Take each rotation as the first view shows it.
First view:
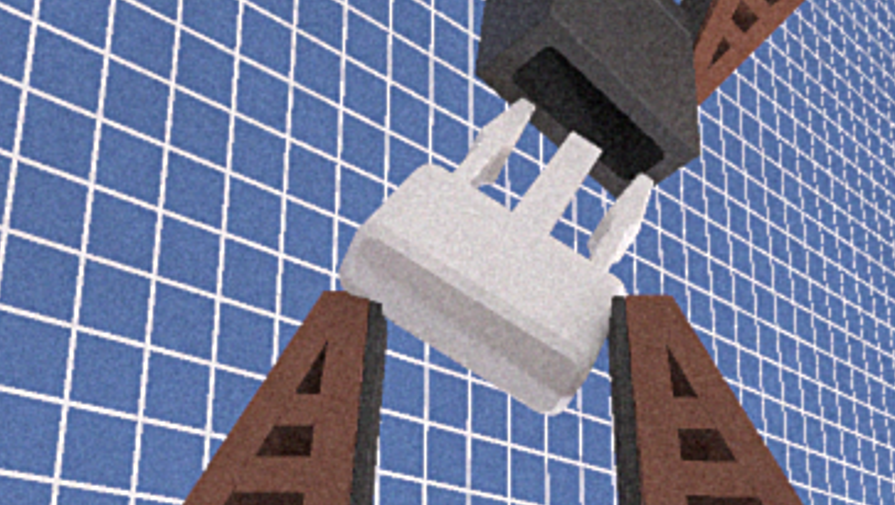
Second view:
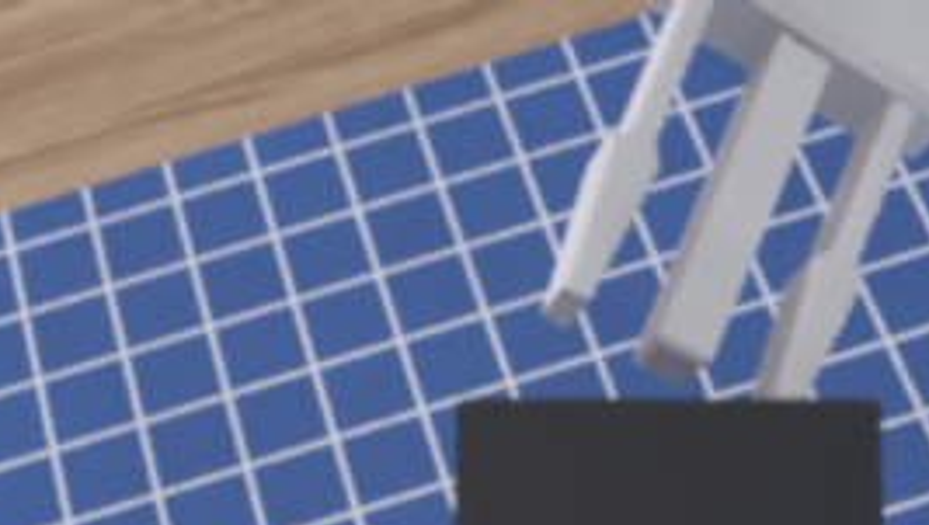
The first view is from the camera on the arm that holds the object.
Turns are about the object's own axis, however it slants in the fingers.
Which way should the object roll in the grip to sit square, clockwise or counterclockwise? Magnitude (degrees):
26° counterclockwise
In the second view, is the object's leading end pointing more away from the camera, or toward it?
toward
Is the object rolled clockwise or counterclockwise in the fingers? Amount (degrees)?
26° clockwise
